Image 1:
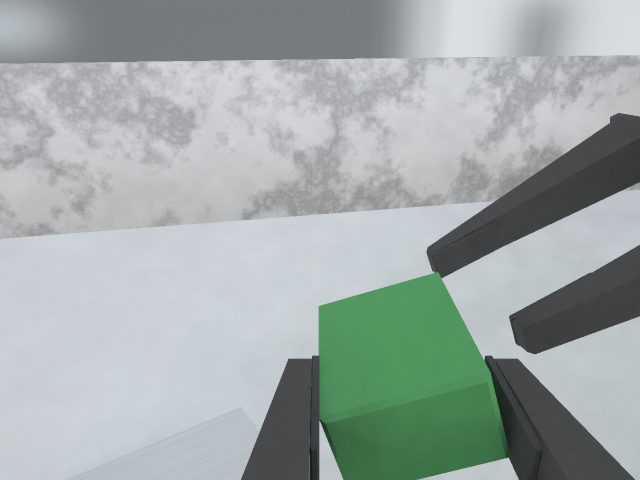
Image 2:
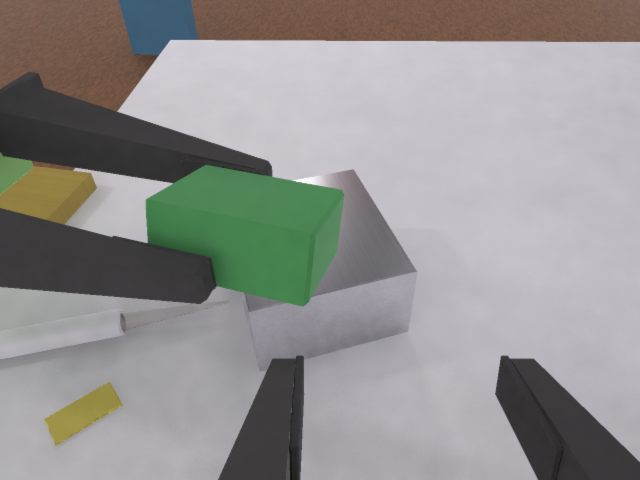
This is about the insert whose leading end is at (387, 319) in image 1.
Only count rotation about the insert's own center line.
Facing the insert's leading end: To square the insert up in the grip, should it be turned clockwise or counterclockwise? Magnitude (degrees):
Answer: 17.9° counterclockwise
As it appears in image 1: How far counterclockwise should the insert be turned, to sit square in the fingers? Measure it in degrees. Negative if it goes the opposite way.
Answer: -17.9
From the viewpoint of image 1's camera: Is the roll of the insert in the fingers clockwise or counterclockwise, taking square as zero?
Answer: counterclockwise
